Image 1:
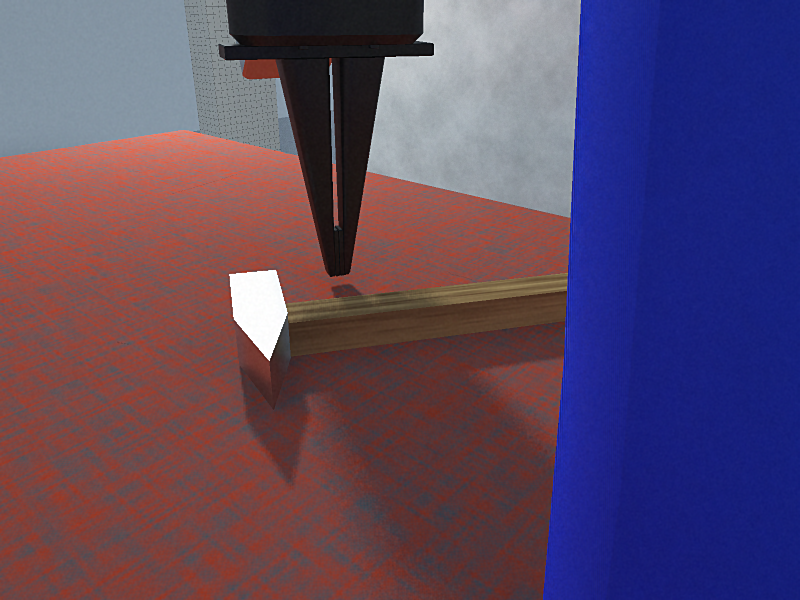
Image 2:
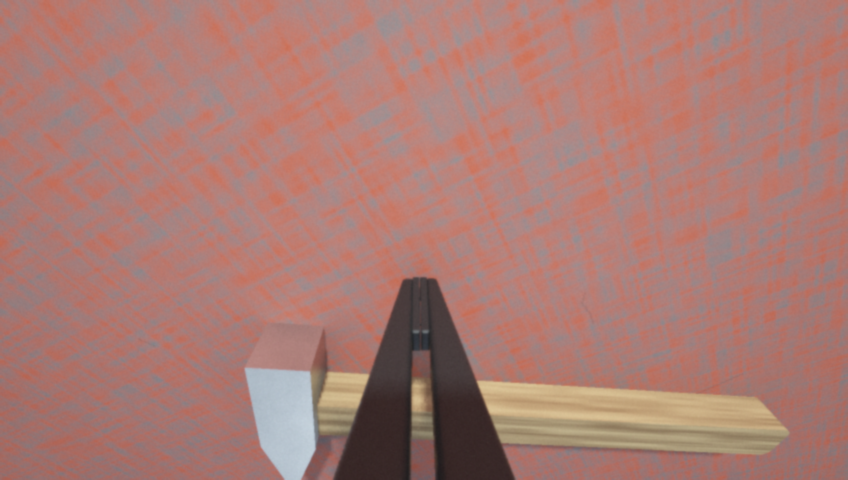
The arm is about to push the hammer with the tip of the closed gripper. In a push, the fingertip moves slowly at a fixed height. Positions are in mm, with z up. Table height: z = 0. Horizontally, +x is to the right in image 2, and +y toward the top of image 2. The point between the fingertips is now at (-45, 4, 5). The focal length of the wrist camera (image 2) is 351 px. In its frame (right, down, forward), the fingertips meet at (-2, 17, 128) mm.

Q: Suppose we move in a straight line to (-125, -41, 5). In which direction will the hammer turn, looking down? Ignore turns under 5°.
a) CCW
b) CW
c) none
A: a

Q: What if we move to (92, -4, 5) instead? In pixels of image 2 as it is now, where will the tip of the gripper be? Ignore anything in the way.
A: (779, 296)

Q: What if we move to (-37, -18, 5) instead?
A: (442, 328)

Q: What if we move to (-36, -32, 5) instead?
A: (442, 353)
